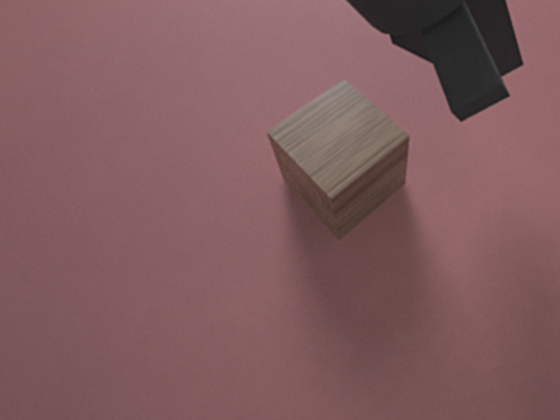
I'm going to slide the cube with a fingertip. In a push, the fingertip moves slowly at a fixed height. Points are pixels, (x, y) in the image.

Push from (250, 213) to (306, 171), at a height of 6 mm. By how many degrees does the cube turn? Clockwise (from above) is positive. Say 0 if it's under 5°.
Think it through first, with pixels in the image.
In the image, it goes mostly right.
The center of mass is at (341, 159). Projected to the push's height, it's at (343, 175).
The push's line passes above the center of mass.
Pushing right, above the center of mass, turns it clockwise.
Answer: 24
